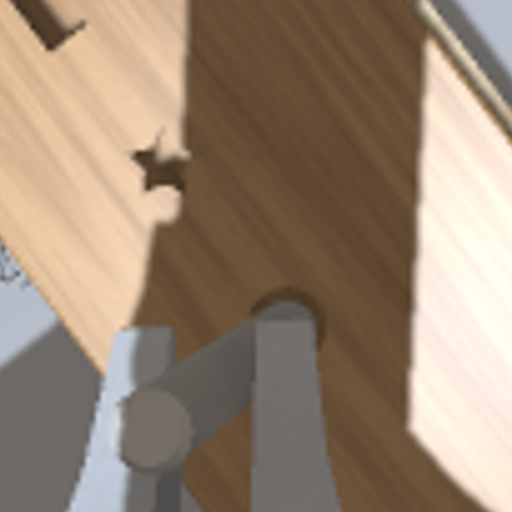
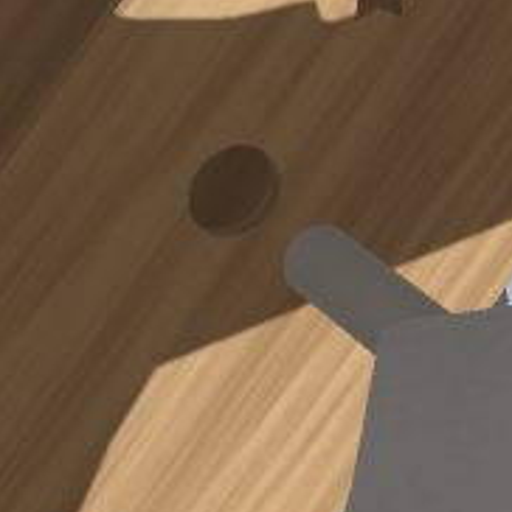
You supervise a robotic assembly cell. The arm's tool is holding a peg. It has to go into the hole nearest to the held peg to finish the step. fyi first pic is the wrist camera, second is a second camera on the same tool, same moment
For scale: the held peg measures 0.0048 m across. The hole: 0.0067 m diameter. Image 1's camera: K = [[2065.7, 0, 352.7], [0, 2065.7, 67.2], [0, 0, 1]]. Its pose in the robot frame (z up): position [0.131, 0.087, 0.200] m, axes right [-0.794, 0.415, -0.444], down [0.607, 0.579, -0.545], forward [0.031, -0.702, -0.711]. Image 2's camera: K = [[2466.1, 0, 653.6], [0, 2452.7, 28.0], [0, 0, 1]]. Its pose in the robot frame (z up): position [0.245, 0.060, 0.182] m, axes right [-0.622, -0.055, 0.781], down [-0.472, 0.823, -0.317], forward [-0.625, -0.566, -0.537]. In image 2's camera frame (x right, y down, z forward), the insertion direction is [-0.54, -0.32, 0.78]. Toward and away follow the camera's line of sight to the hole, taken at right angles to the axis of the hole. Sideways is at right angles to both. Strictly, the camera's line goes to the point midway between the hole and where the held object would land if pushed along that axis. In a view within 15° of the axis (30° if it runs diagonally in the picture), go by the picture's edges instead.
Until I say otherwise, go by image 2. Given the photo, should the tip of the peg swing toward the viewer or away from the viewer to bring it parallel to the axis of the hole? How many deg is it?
Toward, 4 degrees
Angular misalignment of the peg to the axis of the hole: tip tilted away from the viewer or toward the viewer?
Away
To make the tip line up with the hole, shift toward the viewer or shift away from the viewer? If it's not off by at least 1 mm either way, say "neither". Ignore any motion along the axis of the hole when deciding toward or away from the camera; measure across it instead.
Toward
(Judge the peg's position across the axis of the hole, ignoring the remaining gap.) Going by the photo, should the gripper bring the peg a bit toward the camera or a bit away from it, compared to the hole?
A bit toward the camera, 1 mm.
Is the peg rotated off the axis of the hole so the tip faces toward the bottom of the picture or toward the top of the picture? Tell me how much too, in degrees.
Down, 2 degrees
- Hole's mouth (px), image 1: (286, 327)
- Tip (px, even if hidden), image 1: (288, 330)
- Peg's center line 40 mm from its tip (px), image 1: (180, 409)
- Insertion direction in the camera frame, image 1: [0.05, 0.01, 1.00]
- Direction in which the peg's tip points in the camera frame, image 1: [0.13, 0.01, 0.99]
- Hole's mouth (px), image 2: (234, 191)
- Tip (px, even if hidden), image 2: (314, 256)
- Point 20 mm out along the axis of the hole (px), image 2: (368, 314)
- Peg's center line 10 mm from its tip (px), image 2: (381, 310)
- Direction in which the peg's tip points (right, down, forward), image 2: [-0.52, -0.25, 0.81]
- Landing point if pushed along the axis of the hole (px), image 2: (249, 197)
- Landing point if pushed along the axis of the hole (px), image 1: (297, 316)
